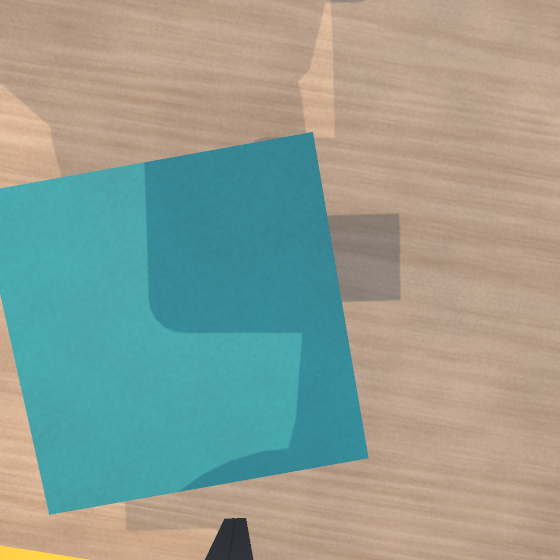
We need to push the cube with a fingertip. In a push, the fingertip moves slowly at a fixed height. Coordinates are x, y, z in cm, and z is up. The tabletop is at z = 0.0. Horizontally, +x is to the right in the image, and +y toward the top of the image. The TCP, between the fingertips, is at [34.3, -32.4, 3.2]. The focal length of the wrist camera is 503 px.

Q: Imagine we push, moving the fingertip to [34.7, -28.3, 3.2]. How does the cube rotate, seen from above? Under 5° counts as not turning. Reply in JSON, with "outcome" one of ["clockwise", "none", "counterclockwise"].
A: {"outcome": "counterclockwise"}

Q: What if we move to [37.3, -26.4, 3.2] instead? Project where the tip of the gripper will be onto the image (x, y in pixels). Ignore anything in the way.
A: [380, 246]

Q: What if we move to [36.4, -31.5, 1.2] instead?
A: [325, 454]
